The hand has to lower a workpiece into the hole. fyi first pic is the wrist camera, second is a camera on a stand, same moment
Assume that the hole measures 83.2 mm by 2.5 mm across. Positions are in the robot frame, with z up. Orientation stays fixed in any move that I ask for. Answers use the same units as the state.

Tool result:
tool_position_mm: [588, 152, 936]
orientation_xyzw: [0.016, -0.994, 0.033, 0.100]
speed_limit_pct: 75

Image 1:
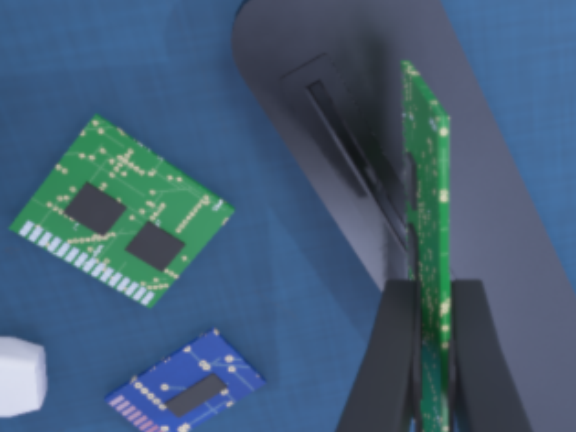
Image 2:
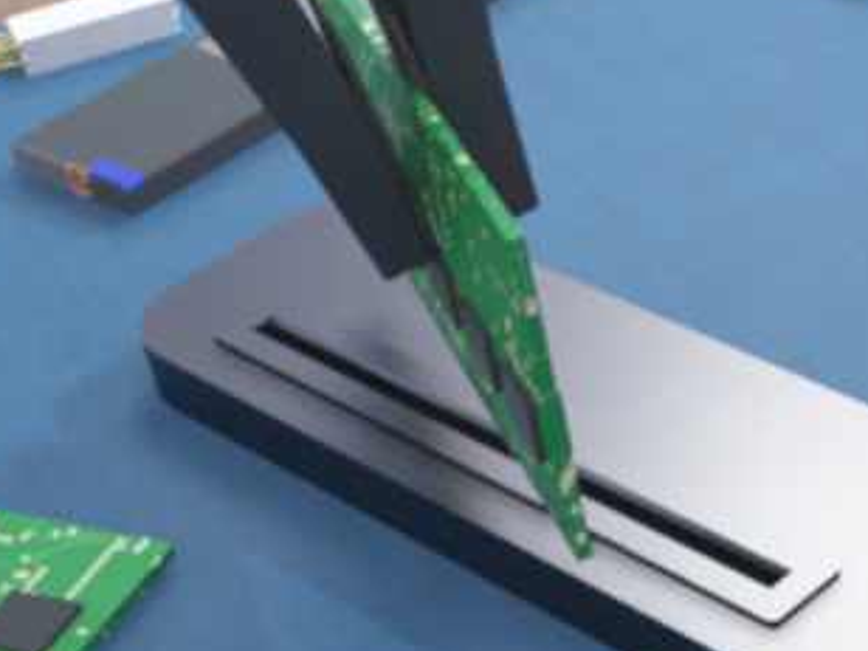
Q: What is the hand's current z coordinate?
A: 936 mm
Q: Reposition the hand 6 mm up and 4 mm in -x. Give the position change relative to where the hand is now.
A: [-4, 0, 6]
